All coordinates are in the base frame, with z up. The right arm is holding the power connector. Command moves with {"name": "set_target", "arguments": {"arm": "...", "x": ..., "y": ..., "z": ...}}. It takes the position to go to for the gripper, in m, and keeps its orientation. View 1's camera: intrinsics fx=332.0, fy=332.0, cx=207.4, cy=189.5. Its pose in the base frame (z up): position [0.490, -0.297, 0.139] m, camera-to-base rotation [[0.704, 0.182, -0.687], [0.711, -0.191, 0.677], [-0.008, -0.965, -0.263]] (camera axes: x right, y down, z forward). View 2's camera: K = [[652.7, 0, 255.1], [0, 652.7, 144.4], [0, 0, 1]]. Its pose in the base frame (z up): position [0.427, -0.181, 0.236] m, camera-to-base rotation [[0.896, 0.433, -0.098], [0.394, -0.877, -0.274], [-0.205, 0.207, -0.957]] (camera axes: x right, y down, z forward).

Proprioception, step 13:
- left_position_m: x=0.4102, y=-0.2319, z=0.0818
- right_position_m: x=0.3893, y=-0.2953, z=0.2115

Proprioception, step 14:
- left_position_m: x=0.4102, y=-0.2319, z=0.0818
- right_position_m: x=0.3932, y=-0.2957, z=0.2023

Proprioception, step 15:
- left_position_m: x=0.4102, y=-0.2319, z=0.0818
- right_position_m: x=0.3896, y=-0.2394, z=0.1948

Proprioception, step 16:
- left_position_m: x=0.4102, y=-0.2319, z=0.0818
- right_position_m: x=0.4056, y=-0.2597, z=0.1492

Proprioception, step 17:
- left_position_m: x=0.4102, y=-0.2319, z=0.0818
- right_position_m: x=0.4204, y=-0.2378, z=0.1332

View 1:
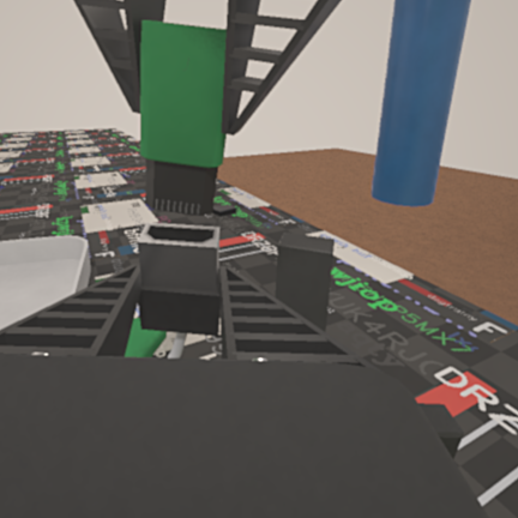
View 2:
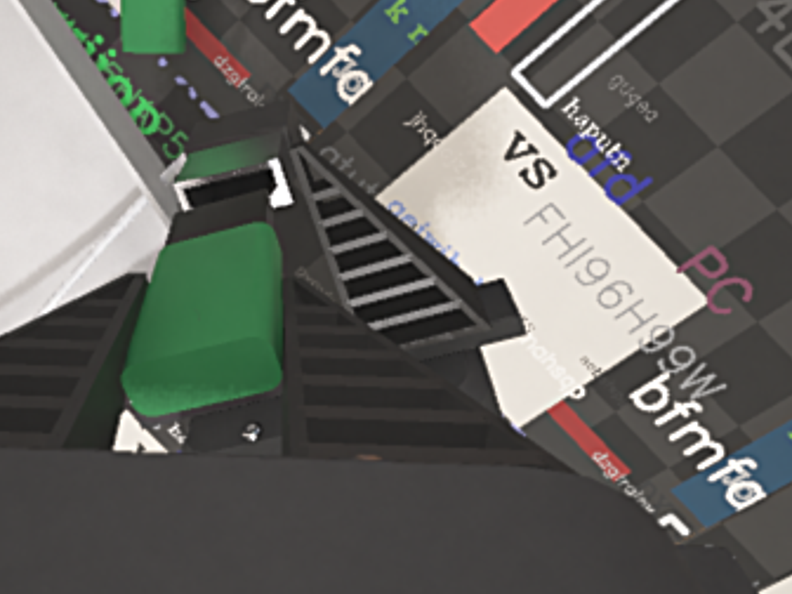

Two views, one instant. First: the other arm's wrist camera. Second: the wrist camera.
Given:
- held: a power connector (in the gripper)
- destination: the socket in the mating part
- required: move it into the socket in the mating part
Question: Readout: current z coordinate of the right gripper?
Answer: 0.1332 m
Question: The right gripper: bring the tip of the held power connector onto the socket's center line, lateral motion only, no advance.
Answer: {"name": "set_target", "arguments": {"arm": "right", "x": 0.4204, "y": -0.2377, "z": 0.1332}}
